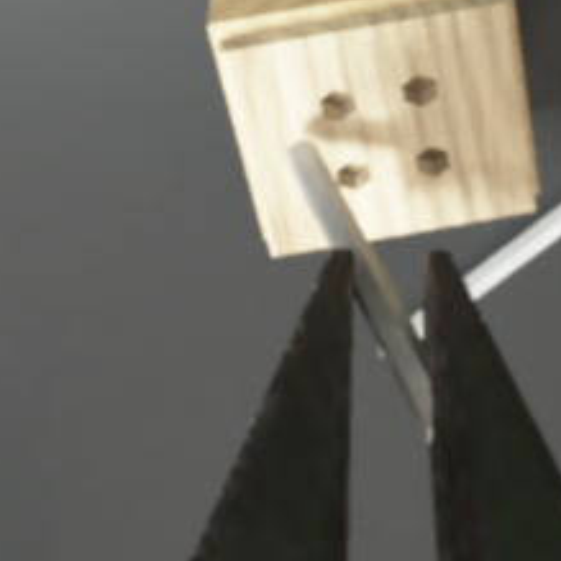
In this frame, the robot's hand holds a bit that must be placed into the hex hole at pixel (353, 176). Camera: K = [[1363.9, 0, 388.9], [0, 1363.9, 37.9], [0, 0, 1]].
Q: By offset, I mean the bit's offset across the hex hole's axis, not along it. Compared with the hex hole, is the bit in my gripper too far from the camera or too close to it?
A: It's too close to the camera.
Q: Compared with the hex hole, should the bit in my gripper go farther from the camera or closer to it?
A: It should go farther from the camera.
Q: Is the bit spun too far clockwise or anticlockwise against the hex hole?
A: clockwise
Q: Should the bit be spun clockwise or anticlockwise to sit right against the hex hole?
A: anticlockwise
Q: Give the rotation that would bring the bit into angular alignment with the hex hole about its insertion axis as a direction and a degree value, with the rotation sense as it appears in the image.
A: anticlockwise 10.9 deg
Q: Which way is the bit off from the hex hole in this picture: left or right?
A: left
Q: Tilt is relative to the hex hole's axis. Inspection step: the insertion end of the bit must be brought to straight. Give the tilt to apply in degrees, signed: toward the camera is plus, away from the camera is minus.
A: -1.8°
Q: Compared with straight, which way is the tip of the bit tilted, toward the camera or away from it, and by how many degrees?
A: Toward the camera, 1.8°
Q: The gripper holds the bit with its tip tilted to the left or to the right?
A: The tip is tilted to the left.
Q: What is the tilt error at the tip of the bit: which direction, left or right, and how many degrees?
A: Left, 16.2°
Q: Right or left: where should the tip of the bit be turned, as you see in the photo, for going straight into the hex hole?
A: right
